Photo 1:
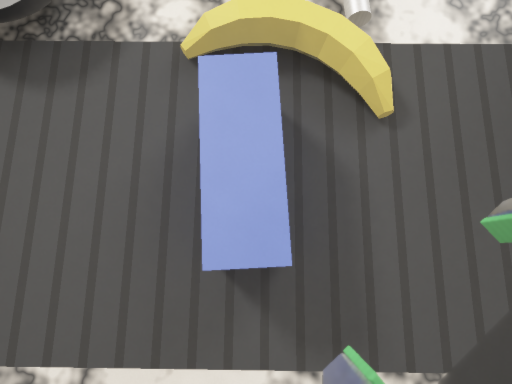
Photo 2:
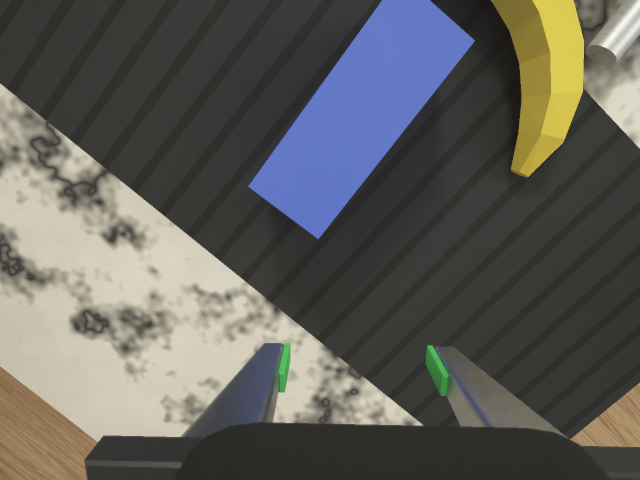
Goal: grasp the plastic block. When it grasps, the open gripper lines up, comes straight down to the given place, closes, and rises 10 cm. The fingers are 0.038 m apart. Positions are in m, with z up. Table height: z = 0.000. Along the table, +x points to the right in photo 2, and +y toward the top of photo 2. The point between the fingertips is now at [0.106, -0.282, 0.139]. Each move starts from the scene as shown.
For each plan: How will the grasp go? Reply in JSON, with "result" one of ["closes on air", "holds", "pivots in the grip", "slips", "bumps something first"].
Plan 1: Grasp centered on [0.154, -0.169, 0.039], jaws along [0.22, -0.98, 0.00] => {"result": "slips"}
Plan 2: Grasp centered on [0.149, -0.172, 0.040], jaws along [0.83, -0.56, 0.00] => {"result": "bumps something first"}
